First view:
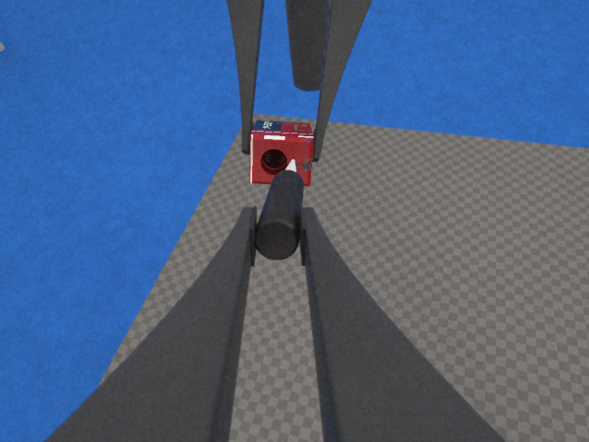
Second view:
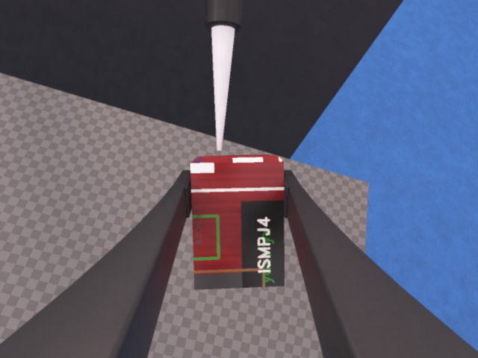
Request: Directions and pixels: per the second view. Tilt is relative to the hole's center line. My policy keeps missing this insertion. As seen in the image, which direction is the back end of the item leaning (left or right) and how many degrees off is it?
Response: Right, 3 degrees
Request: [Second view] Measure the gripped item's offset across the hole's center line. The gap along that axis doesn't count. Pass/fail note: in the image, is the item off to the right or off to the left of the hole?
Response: Off to the left
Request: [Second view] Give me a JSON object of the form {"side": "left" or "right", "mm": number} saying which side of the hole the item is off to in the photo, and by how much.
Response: {"side": "left", "mm": 11}
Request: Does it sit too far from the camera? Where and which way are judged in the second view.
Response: No.
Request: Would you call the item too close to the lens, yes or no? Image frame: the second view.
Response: Yes
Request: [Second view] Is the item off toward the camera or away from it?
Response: toward
